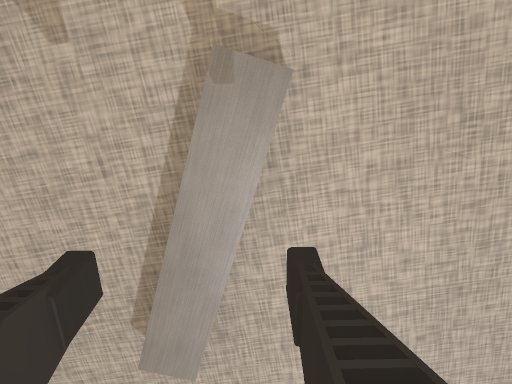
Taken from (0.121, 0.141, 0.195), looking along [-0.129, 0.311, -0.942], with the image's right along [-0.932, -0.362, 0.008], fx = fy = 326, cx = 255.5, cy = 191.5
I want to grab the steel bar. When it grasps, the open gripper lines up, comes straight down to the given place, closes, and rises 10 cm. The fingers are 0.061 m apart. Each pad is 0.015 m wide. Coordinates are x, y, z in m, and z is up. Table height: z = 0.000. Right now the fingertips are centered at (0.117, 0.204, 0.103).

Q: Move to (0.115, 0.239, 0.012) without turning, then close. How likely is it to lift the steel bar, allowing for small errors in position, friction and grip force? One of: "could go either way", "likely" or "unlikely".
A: could go either way

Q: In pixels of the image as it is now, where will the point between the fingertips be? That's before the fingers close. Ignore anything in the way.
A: (204, 235)

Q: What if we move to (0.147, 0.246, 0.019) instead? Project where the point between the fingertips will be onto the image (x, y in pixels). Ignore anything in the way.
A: (148, 232)

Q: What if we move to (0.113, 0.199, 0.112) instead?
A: (207, 278)

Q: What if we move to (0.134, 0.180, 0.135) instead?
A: (126, 239)
